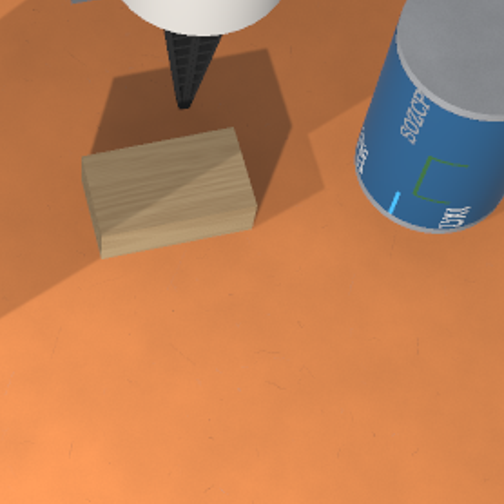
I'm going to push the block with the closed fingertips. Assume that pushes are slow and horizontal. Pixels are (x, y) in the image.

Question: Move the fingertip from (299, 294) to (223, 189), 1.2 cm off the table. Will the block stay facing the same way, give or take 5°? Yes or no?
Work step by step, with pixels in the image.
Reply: In the image, it goes mostly up.
The center of mass is at (167, 193).
The push's line passes right of the center of mass.
Pushing up, right of the center of mass, turns it counterclockwise.
Answer: No
